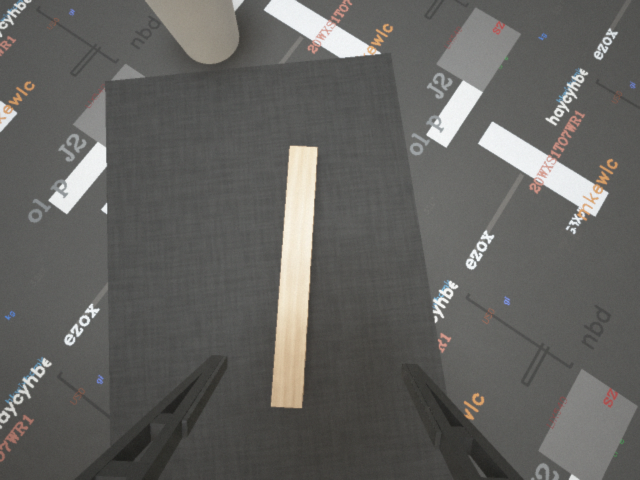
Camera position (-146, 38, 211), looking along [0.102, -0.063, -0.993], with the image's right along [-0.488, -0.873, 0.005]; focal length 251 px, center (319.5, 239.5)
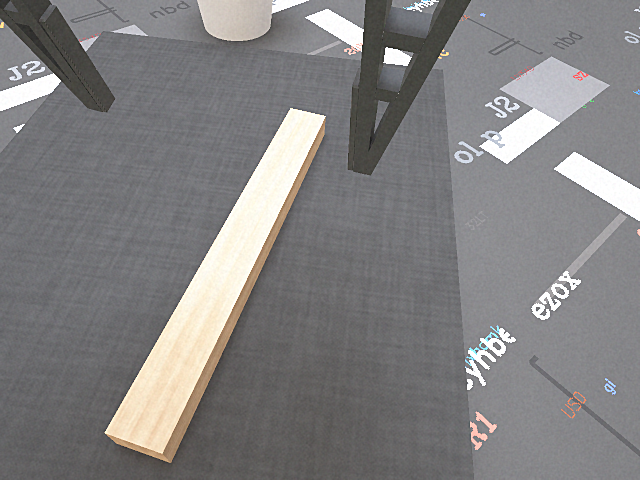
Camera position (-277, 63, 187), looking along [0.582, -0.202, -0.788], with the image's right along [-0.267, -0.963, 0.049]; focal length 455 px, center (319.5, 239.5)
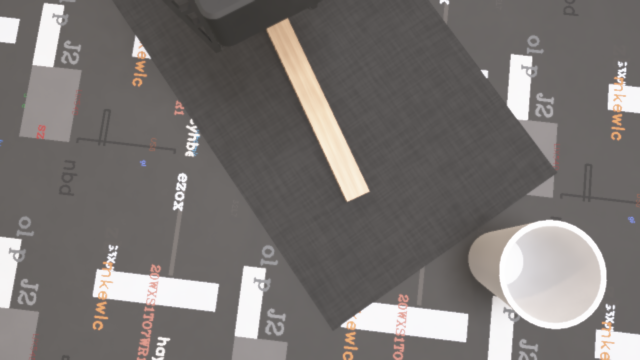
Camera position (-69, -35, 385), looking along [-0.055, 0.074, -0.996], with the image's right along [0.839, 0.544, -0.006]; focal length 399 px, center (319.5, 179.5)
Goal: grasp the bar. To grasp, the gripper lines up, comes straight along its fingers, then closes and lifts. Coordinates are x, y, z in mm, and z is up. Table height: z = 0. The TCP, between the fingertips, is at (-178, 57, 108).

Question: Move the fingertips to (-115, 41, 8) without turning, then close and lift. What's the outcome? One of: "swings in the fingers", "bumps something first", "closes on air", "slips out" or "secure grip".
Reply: secure grip
